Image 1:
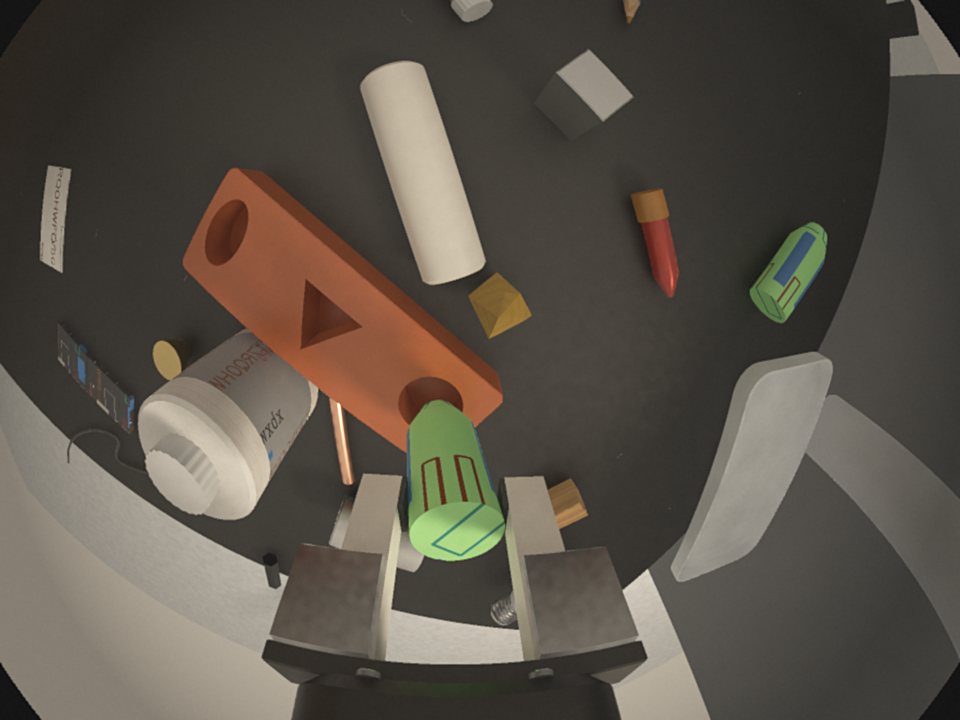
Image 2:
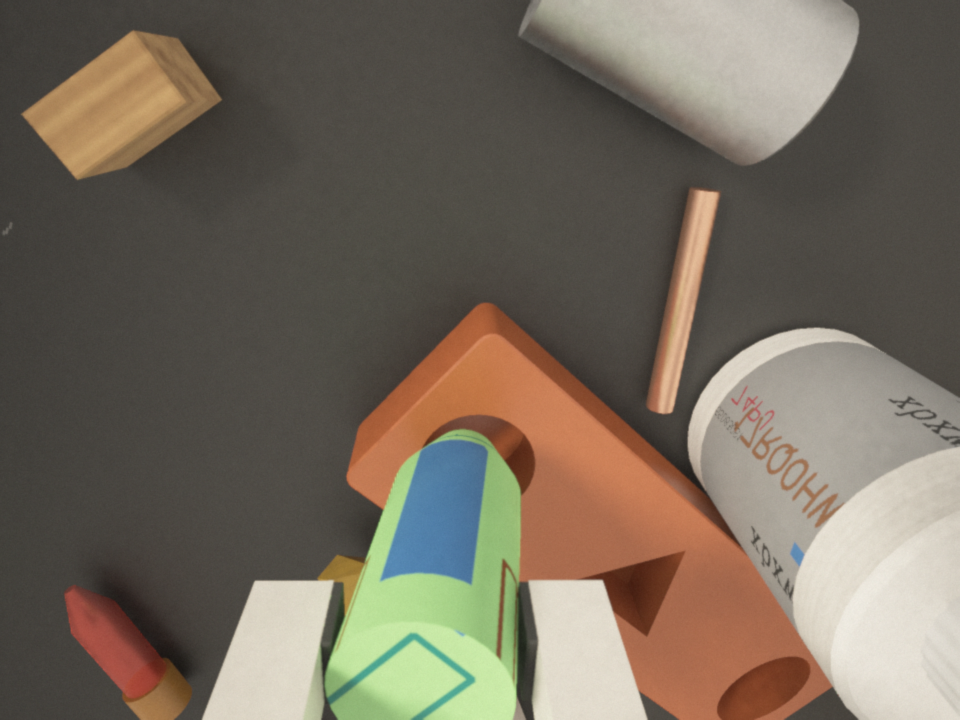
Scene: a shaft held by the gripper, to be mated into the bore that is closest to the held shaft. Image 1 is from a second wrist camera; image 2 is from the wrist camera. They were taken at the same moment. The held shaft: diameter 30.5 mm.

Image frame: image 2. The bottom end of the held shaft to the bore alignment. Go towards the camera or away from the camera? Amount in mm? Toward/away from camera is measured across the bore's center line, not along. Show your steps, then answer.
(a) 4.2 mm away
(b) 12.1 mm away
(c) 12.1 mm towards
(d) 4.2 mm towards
Image 2: tip at (464, 458), bore at (476, 466)
Image 1: tip at (438, 415), bore at (430, 406)
Let g be the gap along the axis, d the offset away from image 2's camera, and s the offset to the right in image 2
s ≈ -3.2 mm
In image 2 it looks -2.4 mm out along the axis: 0.54 g + 0.84 d + 0.01 s = -2.4
In image 1 it looks 4.0 mm out along the axis: 0.51 g - 0.83 d + 0.2 s = 4.0
Solving: g = 2.2 mm, d = -4.2 mm
Answer: a
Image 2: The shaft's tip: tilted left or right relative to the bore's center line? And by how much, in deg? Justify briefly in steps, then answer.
Tip at (464, 458)
50 mm back along its center line: (438, 596)
If it were straight, that would be at (472, 599)
The difference has a component of 33.6 px left
At about 5.28 px/mm, that's 33.6 / 5.28 = 6.4 mm
Its rear end leans asin(6.4 / 50) = 7° that way, so its tip points right
Answer: right, 7°
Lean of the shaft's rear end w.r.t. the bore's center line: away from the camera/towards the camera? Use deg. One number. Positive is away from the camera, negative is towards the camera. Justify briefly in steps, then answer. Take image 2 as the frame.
Tip at (464, 458)
50 mm back along its center line: (438, 596)
If it were straight, that would be at (472, 599)
The difference has a component of 3.7 px towards the camera
At about 4.07 px/mm, that's 3.7 / 4.07 = 0.9 mm
Its rear end leans asin(0.9 / 50) = 1° that way, so its tip points away from the camera
Answer: -1
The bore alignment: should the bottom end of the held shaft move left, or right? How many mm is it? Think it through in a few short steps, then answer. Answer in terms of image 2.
Tip at (464, 458), bore at (476, 466)
Gap along the axis ≈ 2.2 mm
Pushed straight in, it lands at (463, 454)
Its miss has a component of 12.1 px left
Scale that way ≈ 3.76 px/mm
Offset = 12.1 / 3.76 = 3.2 mm
Answer: right, 3.2 mm
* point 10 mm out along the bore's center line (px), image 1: (429, 417)
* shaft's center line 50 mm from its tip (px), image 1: (449, 488)
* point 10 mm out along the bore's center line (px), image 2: (478, 488)
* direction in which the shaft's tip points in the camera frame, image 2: [0.07, -0.38, 0.92]
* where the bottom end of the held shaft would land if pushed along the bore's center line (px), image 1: (438, 413)
